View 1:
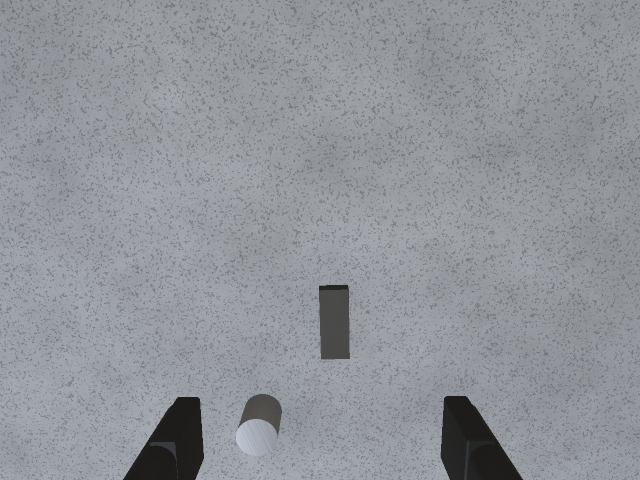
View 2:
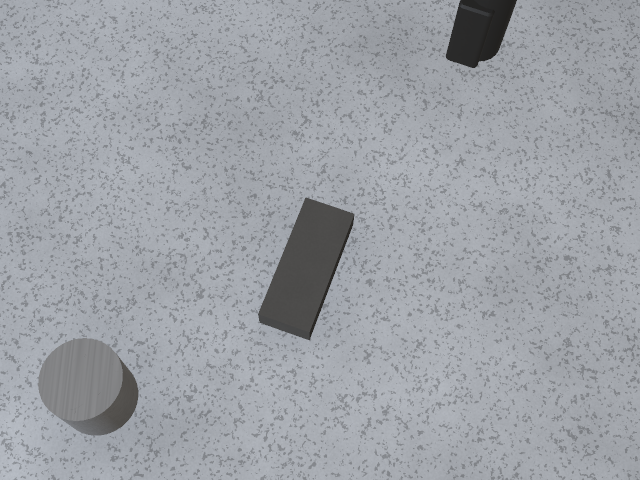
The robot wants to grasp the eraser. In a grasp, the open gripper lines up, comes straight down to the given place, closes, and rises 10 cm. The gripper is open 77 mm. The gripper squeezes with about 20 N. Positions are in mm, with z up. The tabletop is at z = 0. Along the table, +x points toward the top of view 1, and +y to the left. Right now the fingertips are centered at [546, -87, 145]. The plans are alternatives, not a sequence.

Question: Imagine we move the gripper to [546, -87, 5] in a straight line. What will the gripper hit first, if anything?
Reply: Nothing

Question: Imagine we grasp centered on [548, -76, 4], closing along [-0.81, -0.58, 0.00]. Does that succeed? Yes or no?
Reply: No

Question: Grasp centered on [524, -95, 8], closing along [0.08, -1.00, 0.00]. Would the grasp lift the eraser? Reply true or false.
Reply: true

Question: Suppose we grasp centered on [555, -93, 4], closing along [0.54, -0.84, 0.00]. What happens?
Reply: It slips out as the fingers close.

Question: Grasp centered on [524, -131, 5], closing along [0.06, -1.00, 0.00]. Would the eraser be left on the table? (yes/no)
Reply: yes

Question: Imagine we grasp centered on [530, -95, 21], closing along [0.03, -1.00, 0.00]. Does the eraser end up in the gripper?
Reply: No

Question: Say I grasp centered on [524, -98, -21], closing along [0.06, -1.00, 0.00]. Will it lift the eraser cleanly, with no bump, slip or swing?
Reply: No

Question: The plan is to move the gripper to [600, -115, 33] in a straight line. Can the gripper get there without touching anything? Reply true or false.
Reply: true

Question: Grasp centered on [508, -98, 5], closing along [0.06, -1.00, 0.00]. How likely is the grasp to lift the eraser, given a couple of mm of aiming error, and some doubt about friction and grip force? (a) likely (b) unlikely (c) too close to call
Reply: a

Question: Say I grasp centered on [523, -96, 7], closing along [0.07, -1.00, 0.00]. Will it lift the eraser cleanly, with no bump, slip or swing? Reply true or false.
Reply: true

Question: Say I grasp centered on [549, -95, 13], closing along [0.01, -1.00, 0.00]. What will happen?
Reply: The fingers miss it, and close on air.

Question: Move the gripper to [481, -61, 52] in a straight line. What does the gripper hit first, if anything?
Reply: Nothing
